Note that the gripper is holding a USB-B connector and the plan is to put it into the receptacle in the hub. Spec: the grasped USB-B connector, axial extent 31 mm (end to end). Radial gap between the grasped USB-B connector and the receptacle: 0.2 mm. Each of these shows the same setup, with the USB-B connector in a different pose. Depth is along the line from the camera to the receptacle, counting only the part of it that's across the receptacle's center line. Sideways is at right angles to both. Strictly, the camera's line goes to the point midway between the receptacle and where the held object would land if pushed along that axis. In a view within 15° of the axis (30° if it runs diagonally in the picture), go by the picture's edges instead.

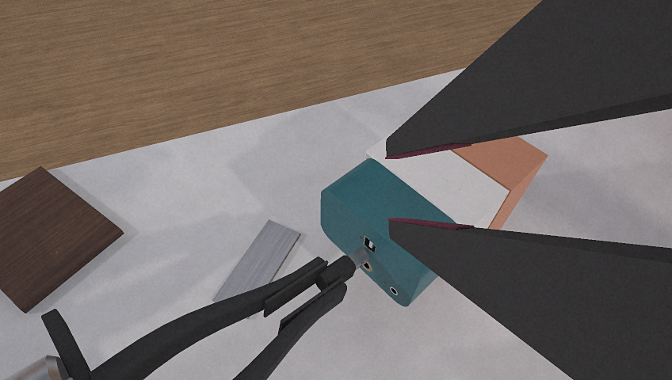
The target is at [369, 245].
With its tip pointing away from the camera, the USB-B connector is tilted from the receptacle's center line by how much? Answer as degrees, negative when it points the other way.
8
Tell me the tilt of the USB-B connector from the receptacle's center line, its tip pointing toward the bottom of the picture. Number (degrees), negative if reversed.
5
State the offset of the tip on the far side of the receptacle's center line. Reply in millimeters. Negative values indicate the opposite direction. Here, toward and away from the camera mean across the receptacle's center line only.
7.9
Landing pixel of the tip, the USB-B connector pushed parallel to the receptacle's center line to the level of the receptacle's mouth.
[367, 251]
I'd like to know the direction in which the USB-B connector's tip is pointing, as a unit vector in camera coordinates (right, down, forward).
[0.74, -0.40, 0.54]

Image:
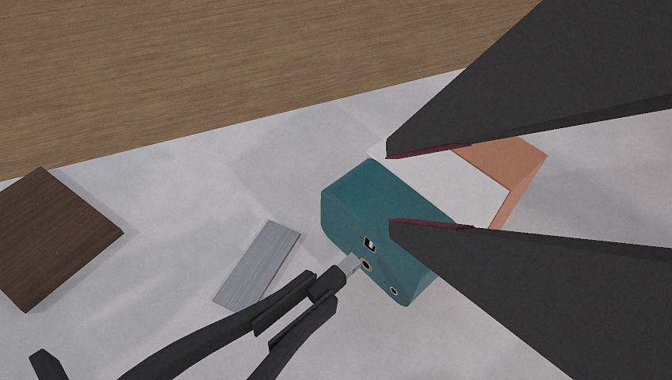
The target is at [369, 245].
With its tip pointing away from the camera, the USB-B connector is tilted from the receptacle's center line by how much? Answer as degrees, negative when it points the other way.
-3
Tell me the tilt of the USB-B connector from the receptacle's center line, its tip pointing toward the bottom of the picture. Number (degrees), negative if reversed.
-1
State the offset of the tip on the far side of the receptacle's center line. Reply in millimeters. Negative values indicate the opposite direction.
-0.4
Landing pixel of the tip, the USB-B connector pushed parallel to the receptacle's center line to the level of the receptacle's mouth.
[371, 246]
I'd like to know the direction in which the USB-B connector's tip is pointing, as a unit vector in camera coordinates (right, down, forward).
[0.73, -0.56, 0.40]

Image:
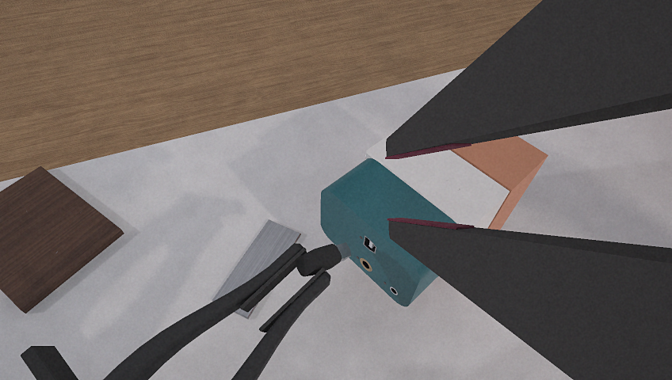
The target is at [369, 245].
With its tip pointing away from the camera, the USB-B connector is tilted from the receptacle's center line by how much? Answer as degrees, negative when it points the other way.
32
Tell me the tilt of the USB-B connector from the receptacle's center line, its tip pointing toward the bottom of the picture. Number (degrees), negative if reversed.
12
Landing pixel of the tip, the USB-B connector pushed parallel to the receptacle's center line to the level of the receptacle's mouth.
[364, 235]
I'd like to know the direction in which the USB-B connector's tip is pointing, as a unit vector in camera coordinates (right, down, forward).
[0.59, -0.08, 0.80]

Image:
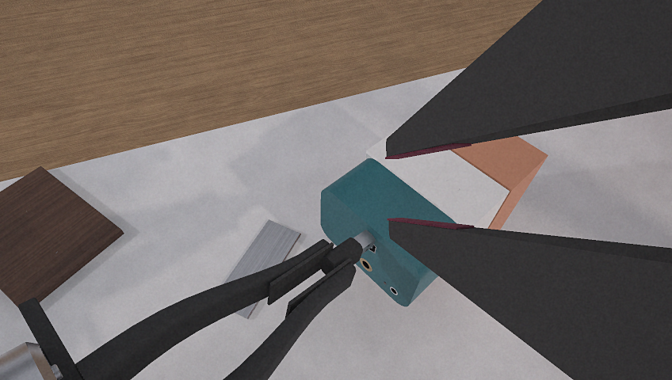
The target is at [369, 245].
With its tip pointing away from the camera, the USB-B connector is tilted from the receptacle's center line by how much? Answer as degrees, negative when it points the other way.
13
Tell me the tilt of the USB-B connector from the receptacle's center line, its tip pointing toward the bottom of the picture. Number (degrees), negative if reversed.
3
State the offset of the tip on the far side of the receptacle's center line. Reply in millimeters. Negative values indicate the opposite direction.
-7.1
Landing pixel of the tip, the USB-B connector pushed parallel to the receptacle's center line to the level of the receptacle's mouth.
[370, 237]
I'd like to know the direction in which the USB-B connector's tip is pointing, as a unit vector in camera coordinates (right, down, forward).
[0.69, -0.38, 0.62]
